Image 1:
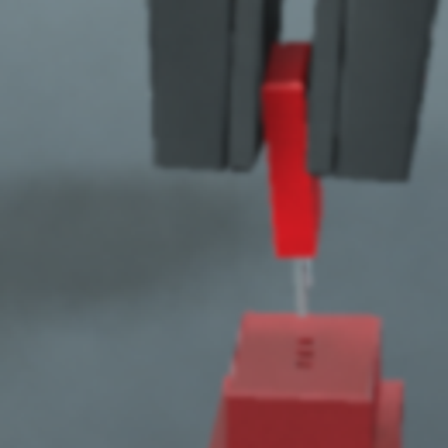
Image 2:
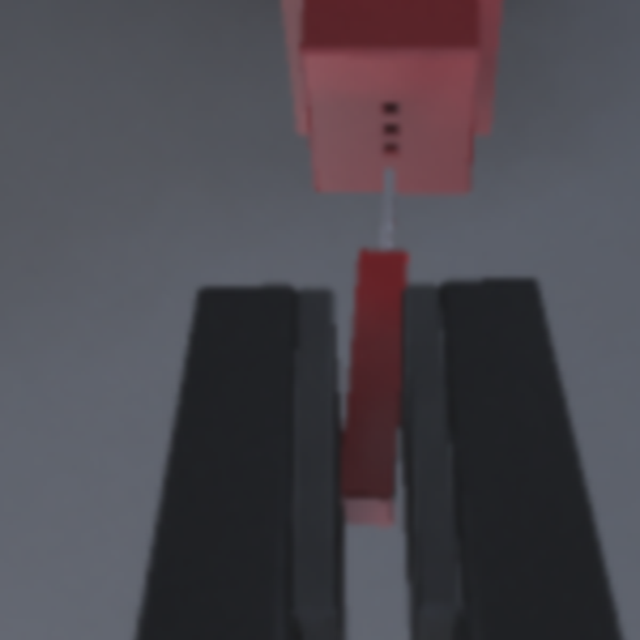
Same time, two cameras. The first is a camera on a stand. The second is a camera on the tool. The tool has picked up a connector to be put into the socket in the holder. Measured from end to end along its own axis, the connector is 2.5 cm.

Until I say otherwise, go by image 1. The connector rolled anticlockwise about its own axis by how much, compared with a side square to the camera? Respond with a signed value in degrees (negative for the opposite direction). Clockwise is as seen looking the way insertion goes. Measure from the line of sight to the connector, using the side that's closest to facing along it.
-7
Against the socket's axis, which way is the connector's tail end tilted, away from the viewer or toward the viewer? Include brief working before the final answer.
If it were straight, the connector would be seen about 66° from end-on
It's seen about 58° from end-on
Its tail end leans 66 - 58 = 8° toward the viewer, so its tip points away from the viewer
Answer: Toward
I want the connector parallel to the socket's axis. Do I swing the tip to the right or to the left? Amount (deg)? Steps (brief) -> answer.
Tip at (304, 299)
20 mm back along its center line: (290, 109)
If it were straight, that would be at (304, 96)
The difference has a component of 14.1 px to the left
At about 11.45 px/mm, that's 14.1 / 11.45 = 1.2 mm
Its tail end leans asin(1.2 / 20) = 3° that way, so its tip points to the right
Answer: 3° left
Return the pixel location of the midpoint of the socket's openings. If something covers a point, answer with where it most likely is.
(304, 352)
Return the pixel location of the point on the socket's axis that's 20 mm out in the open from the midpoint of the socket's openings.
(304, 152)
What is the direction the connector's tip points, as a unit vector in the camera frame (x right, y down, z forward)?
[0.17, 0.85, 0.50]
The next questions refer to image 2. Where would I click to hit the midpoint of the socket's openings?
(391, 129)
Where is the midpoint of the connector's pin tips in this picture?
(390, 186)
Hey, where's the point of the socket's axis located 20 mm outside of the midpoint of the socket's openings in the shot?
(387, 360)
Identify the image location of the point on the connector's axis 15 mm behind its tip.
(376, 376)
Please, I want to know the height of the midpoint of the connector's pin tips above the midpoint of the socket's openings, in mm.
5.4
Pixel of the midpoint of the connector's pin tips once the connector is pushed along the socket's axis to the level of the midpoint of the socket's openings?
(391, 129)
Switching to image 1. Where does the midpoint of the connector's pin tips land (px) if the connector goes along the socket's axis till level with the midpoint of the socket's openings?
(305, 352)
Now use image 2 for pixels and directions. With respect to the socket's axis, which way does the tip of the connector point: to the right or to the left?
Right
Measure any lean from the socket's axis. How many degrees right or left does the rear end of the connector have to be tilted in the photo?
3° right.
